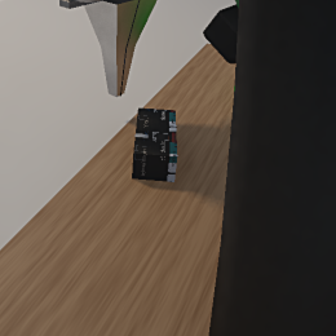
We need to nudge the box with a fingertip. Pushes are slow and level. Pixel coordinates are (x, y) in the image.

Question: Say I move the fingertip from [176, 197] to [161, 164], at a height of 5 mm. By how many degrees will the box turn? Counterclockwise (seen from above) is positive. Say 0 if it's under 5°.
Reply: 0
